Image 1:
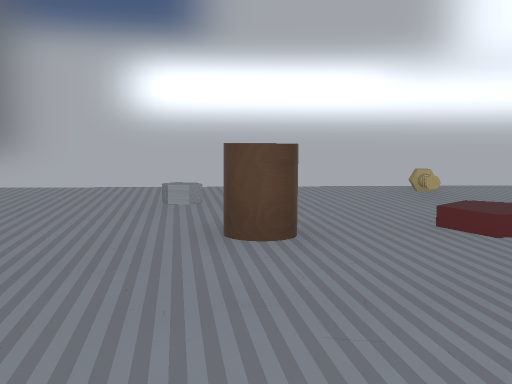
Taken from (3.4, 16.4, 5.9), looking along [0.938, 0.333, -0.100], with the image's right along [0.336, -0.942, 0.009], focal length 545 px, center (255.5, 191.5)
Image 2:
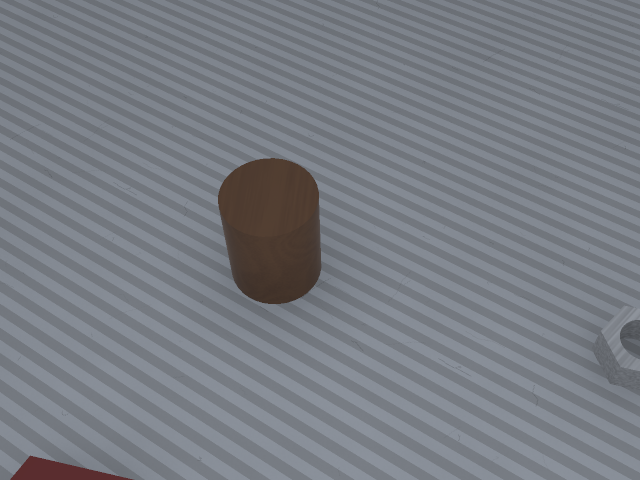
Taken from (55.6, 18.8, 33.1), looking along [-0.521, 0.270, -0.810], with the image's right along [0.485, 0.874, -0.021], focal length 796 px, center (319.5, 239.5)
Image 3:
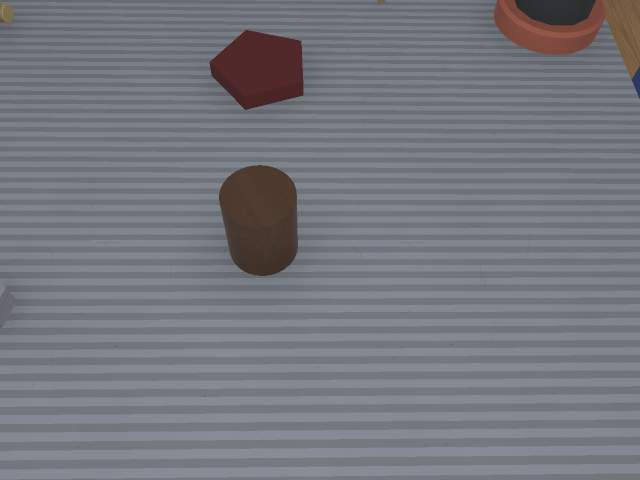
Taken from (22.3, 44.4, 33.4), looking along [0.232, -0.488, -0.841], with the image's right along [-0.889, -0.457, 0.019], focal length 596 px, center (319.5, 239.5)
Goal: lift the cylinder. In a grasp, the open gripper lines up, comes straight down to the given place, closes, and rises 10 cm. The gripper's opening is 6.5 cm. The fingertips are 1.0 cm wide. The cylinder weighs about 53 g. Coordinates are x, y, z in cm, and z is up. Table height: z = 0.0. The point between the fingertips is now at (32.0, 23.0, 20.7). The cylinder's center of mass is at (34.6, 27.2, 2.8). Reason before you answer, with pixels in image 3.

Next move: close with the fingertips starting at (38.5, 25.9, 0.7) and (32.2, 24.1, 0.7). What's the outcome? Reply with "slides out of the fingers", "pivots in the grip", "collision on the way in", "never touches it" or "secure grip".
Open fingertips: (222, 204) and (317, 219)
Their height above the table: 0.7 cm
Way in: clear.
The fingers overlap it by 4.9 cm from their tips.
They meet a corner or a slope.
That's too steep for friction to hold.
Answer: slides out of the fingers
